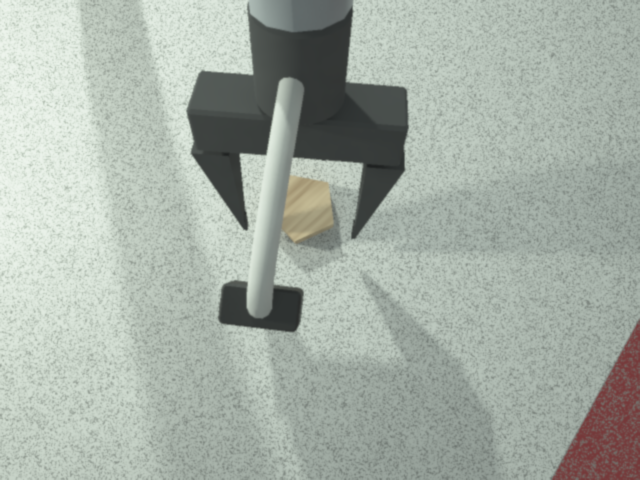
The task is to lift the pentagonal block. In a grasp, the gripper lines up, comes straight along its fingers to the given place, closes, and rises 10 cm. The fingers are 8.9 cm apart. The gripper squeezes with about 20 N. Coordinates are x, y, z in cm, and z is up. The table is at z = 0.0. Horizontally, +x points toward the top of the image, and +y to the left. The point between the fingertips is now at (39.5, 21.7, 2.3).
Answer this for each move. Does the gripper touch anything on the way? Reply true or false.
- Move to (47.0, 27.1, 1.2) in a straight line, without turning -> true
